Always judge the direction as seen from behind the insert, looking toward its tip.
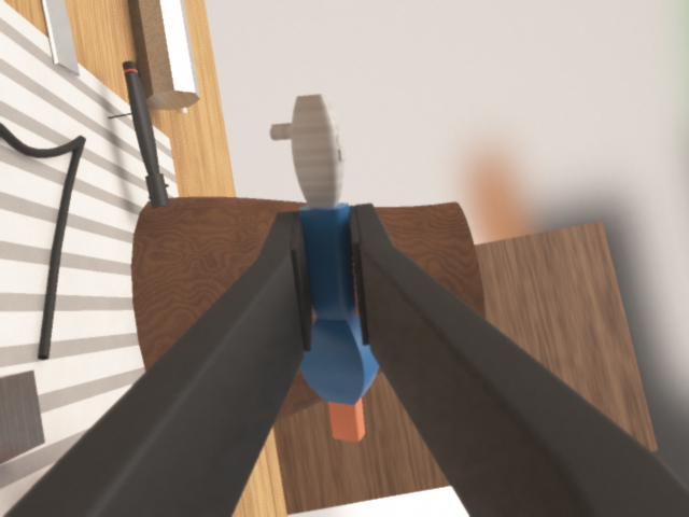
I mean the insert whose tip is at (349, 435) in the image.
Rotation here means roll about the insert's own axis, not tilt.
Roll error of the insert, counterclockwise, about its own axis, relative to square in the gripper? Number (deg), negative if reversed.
-25

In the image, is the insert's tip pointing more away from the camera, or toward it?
away
